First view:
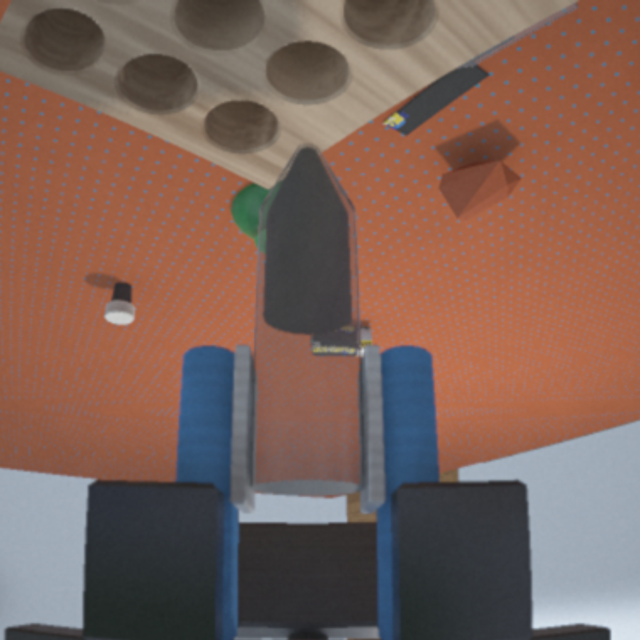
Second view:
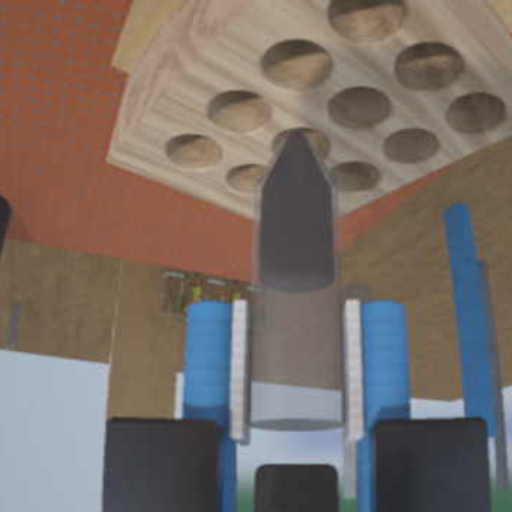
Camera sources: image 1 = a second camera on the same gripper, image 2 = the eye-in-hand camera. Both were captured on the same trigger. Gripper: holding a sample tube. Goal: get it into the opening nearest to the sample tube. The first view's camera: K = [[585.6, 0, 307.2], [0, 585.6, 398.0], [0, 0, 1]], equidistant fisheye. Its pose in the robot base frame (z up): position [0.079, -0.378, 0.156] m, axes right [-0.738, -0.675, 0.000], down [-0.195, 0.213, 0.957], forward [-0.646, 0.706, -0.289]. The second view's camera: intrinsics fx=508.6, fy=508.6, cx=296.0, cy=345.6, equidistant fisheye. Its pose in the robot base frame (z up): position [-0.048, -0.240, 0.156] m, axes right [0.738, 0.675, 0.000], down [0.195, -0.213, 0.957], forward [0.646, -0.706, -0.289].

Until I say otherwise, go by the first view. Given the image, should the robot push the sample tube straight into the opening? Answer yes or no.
Yes. It's lined up and straight, so guide it straight in.
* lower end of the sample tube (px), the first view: (307, 150)
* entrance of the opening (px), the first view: (307, 74)
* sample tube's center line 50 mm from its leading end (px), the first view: (307, 381)
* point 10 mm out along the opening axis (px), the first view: (307, 103)
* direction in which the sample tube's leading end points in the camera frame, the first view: [0.00, -0.96, 0.29]
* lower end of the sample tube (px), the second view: (296, 134)
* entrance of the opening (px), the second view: (296, 67)
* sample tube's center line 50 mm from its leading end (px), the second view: (296, 333)
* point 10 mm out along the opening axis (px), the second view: (296, 93)
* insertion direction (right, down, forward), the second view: [0.00, -0.96, 0.29]
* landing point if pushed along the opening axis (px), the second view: (296, 68)
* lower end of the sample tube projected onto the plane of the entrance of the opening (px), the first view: (307, 73)
